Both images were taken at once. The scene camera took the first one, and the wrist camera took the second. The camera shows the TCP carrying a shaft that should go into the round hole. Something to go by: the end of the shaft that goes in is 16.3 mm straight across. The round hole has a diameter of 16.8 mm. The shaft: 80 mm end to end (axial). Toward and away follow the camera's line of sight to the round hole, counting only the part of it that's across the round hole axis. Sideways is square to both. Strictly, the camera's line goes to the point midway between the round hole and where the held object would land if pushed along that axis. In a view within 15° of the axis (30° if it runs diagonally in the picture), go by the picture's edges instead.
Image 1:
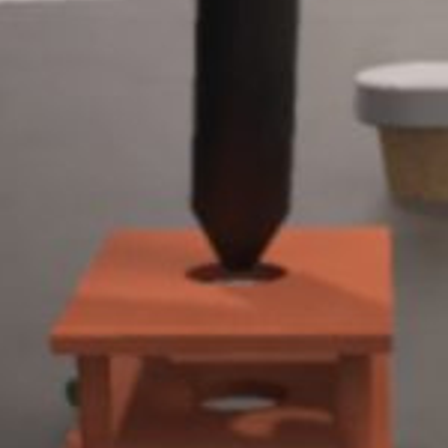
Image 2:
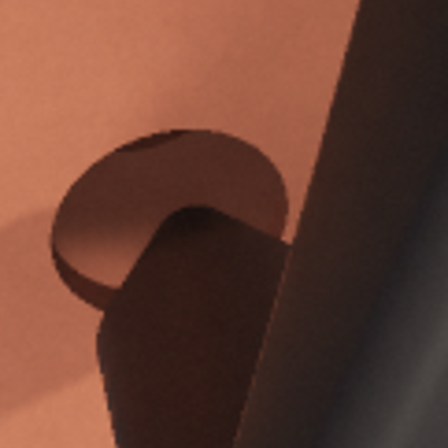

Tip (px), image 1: (238, 268)
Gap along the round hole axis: 0.3 mm
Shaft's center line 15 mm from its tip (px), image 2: (227, 380)
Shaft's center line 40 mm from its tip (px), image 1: (247, 15)
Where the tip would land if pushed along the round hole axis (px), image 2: (190, 230)
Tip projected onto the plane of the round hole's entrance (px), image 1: (238, 270)
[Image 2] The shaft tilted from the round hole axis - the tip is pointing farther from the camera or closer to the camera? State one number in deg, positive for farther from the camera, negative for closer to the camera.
-3
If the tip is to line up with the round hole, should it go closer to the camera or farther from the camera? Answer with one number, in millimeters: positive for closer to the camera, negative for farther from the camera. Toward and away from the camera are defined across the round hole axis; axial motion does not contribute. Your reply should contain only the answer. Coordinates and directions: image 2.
0.7
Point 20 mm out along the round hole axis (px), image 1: (234, 148)
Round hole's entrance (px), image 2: (168, 228)
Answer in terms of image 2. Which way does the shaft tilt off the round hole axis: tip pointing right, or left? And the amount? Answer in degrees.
Left, 1 deg
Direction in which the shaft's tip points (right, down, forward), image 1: [-0.01, 0.95, 0.30]
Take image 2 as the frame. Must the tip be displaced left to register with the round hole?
Yes
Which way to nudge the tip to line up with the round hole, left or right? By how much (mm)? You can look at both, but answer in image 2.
Left, 1.4 mm
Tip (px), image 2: (190, 232)
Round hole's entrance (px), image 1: (236, 273)
